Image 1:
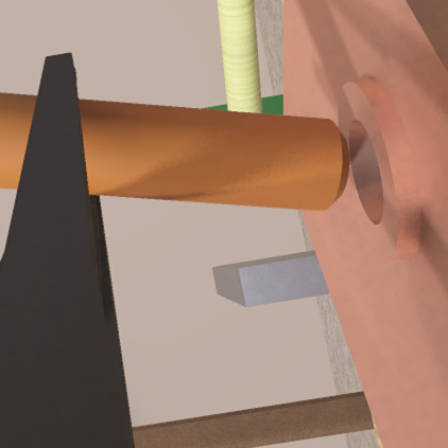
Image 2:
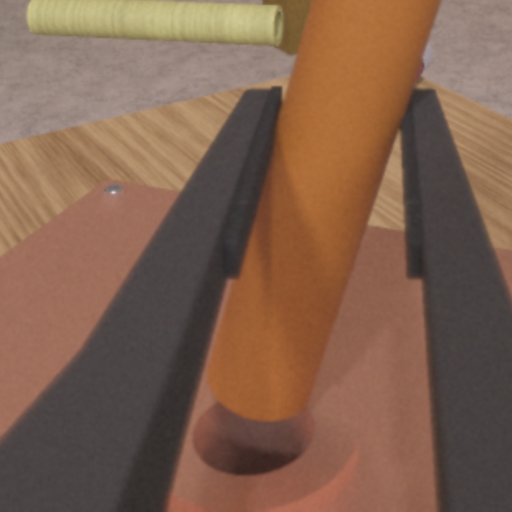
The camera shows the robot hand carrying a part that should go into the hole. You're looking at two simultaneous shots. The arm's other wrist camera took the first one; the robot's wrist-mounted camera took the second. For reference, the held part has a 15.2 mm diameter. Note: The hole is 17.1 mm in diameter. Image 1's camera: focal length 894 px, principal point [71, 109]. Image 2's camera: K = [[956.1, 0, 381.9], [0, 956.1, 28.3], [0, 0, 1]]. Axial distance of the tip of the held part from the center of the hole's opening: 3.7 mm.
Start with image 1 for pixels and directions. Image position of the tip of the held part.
[336, 165]

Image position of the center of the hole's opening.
[365, 171]

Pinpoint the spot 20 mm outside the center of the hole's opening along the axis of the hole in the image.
[241, 192]

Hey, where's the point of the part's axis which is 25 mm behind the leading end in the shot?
[185, 154]

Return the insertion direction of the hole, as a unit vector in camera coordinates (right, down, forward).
[0.98, -0.17, -0.06]

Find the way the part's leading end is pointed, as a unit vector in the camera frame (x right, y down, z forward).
[0.99, 0.08, 0.08]

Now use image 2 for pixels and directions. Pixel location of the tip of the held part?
[256, 392]

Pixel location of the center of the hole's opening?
[254, 430]

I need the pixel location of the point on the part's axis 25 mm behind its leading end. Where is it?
[301, 245]

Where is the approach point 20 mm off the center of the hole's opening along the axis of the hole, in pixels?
[247, 307]

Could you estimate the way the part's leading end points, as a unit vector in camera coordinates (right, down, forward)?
[-0.28, 0.91, 0.31]

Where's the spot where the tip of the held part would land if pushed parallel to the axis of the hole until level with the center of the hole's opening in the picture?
[257, 413]

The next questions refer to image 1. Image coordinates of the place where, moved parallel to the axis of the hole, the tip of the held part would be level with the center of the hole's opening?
[358, 161]

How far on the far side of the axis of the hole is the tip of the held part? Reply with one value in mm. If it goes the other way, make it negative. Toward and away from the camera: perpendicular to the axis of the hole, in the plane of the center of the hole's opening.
3

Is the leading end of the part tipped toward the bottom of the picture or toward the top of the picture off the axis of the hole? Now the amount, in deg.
13.5 degrees down

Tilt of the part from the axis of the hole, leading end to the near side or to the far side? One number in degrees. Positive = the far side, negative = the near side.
9.6

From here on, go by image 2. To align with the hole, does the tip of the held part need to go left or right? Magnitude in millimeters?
1 mm left

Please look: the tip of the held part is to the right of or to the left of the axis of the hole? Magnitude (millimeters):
1 mm right
